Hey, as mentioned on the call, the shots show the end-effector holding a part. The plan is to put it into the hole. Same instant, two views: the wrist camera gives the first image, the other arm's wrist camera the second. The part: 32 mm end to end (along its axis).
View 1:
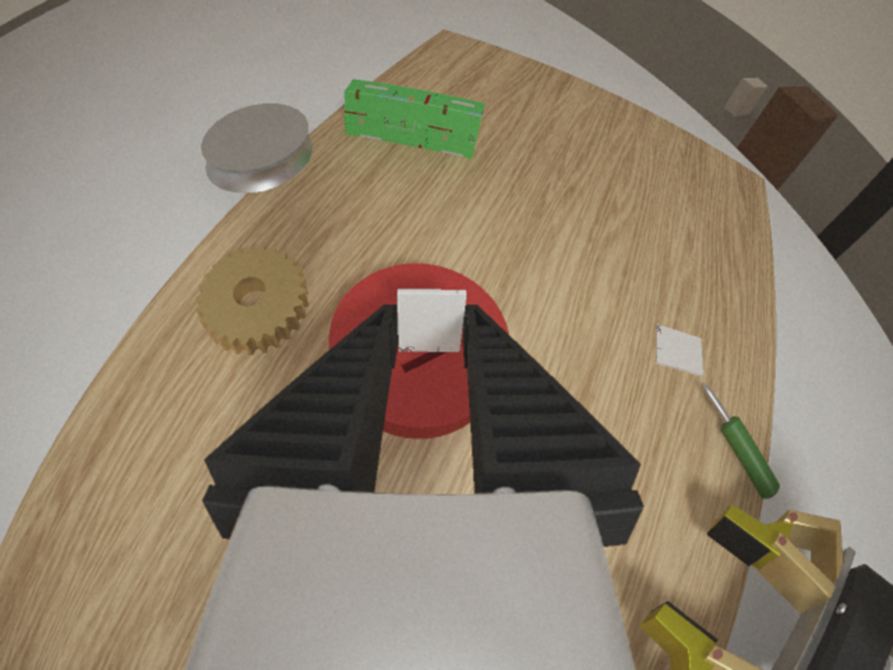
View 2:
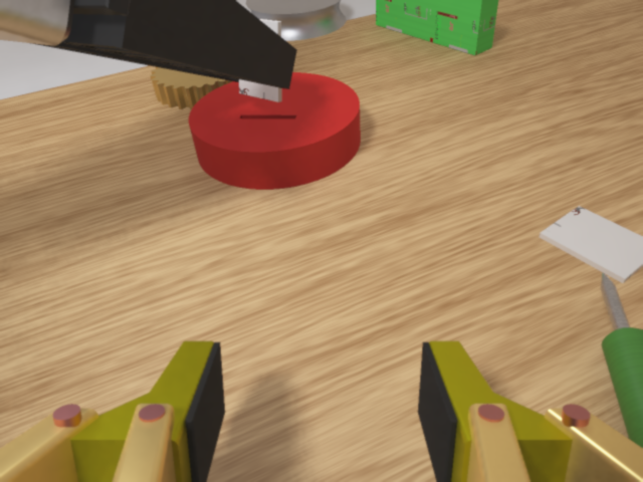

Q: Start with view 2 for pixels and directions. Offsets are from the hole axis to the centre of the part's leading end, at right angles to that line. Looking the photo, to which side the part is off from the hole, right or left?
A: Left
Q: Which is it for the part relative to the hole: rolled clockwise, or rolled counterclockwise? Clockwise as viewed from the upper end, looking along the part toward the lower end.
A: clockwise
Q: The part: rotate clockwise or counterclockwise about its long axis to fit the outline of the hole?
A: counterclockwise
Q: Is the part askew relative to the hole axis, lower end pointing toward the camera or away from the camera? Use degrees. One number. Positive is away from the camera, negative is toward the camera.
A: -12
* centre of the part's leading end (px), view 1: (429, 349)
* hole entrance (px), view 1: (429, 355)
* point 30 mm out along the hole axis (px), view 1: (438, 321)
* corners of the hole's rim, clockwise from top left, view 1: (400, 365), (453, 339), (457, 346), (405, 372)
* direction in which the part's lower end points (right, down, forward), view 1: [-0.06, 0.66, 0.75]
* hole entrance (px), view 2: (267, 116)
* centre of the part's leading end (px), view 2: (260, 97)
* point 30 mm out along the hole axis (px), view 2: (258, 50)
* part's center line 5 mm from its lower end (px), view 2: (259, 85)
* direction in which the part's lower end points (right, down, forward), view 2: [-0.03, 0.89, 0.46]
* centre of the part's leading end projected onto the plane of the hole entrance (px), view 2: (263, 117)
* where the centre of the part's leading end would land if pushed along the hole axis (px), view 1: (426, 359)
